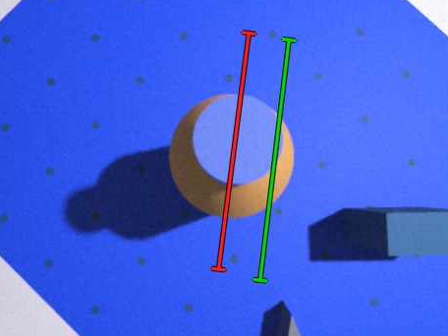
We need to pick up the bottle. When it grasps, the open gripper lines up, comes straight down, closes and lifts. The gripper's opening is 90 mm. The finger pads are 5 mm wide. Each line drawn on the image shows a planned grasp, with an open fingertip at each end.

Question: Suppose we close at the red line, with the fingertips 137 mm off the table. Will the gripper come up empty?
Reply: No.
